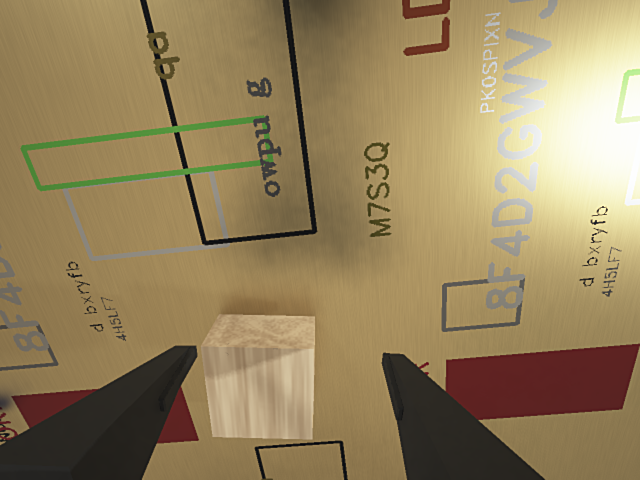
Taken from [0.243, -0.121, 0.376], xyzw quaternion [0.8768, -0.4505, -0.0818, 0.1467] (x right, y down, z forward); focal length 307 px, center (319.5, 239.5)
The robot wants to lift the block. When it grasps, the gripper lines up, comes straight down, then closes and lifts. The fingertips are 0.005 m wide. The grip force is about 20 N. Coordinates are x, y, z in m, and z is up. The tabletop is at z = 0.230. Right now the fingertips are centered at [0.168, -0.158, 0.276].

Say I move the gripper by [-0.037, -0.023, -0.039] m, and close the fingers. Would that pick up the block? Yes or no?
No
